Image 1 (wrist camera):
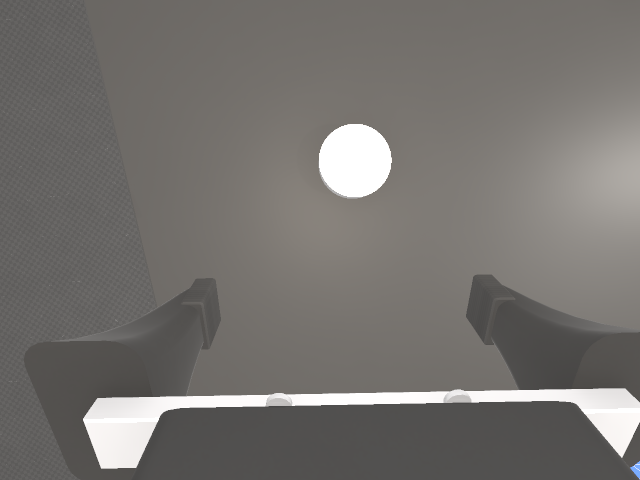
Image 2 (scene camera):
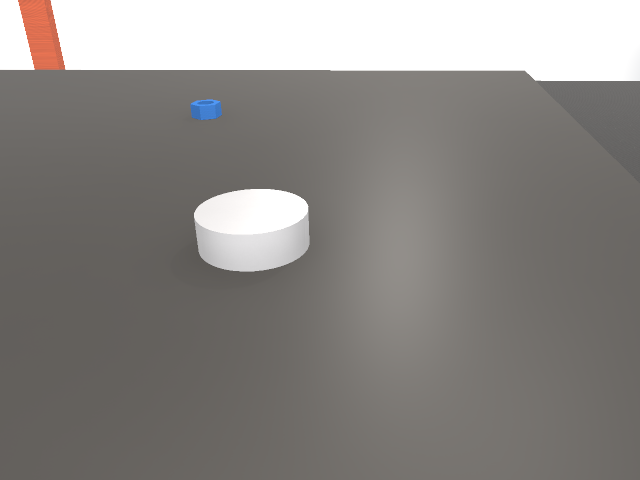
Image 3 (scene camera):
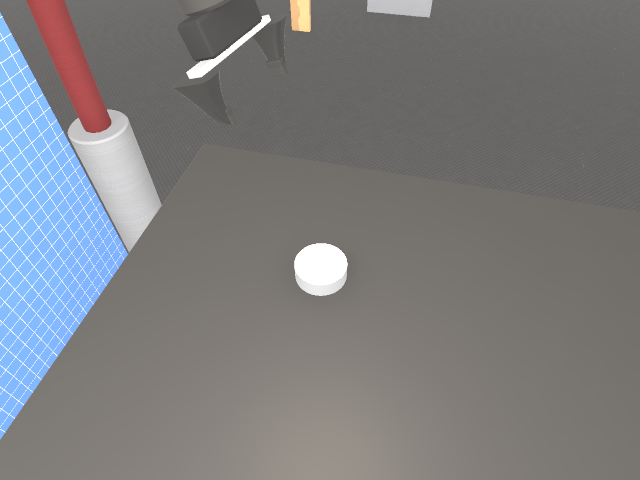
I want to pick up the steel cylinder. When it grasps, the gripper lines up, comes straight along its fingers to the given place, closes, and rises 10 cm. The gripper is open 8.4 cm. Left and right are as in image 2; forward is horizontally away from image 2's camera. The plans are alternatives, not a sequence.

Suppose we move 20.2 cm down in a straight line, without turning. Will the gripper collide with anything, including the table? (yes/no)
yes

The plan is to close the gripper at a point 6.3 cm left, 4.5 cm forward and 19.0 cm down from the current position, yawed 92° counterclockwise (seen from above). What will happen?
It's held firmly, and lifts cleanly.

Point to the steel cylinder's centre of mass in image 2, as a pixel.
[253, 227]

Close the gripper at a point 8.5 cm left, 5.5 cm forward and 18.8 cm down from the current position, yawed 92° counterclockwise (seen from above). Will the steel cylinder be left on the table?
Yes.

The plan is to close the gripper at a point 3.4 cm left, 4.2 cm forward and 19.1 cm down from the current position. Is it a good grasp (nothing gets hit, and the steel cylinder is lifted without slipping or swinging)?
No.

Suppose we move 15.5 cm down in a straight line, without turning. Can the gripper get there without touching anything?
Yes.
